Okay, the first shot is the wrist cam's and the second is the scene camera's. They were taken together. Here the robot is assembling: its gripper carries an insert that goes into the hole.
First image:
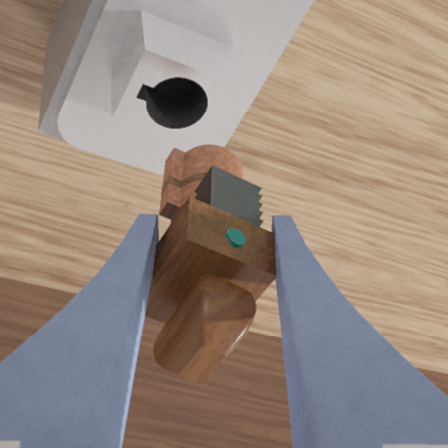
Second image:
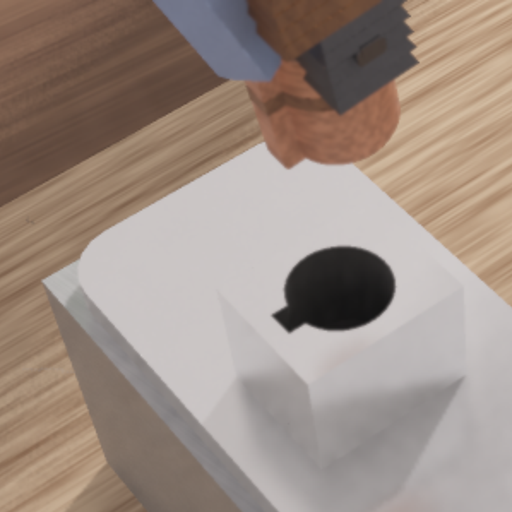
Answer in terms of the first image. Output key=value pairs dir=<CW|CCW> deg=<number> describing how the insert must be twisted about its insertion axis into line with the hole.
dir=CCW deg=2
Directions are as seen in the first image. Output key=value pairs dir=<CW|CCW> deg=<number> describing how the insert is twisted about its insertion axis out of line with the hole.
dir=CW deg=2
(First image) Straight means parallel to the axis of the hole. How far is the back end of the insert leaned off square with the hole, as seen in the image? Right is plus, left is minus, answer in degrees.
-8°
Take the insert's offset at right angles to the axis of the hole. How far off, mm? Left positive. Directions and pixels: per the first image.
-5 mm
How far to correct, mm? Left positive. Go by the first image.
5 mm
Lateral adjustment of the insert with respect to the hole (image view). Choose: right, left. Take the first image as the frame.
Left
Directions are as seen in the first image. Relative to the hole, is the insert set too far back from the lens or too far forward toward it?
Too far back from the lens, 1 mm.
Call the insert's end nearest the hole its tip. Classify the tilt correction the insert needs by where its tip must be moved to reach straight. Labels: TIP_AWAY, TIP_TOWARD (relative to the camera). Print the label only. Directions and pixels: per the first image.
TIP_TOWARD
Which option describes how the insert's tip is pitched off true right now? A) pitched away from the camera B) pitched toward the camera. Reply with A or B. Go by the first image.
A
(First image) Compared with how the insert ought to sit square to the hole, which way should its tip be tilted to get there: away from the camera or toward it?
Toward it
